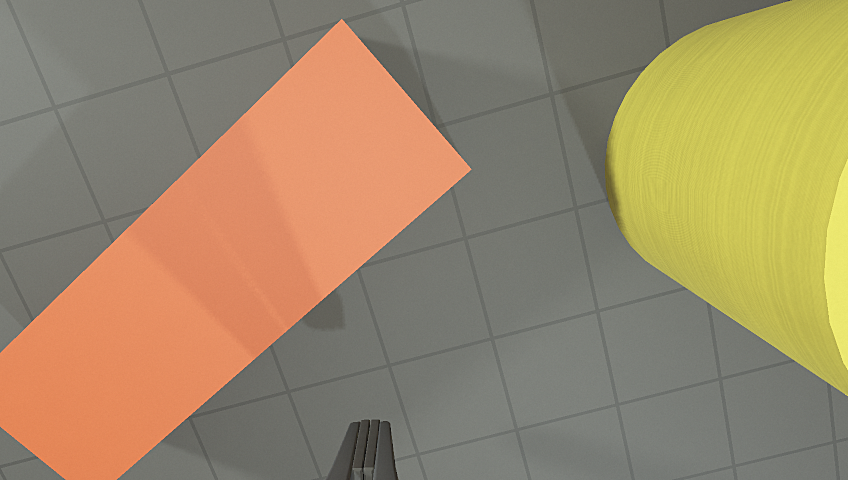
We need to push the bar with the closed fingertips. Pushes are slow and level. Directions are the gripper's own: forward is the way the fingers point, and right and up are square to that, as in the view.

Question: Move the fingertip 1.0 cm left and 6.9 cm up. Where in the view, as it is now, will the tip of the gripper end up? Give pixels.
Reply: (317, 166)

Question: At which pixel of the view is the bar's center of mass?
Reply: (224, 269)

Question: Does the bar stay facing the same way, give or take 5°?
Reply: No
